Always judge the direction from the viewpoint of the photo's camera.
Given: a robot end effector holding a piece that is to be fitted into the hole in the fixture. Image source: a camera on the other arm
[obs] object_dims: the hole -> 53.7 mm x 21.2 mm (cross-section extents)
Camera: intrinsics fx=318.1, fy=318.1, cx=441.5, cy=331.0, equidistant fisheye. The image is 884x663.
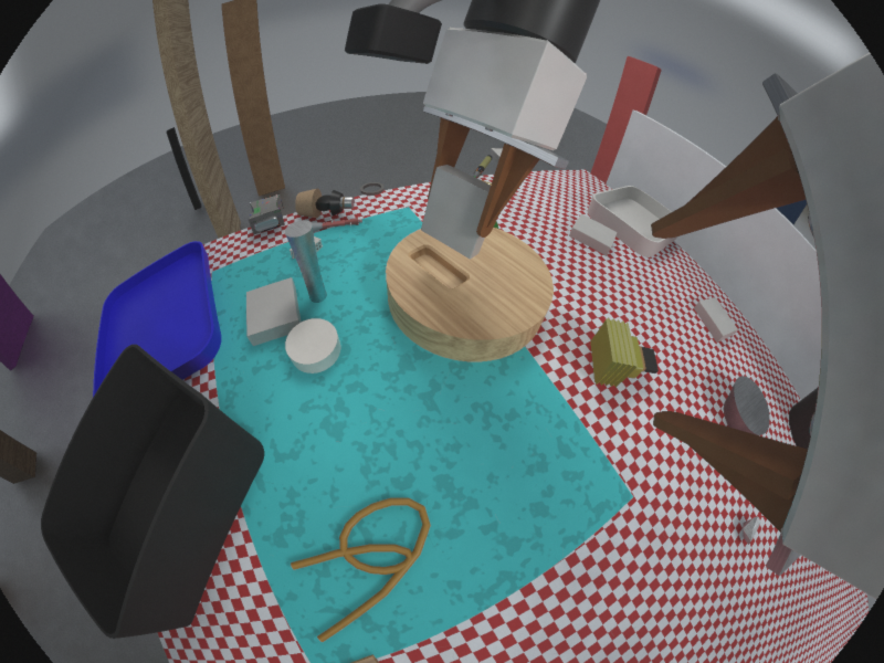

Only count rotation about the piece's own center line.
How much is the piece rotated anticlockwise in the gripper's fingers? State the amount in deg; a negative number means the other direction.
14
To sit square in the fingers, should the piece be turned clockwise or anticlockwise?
clockwise
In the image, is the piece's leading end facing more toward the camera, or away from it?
away
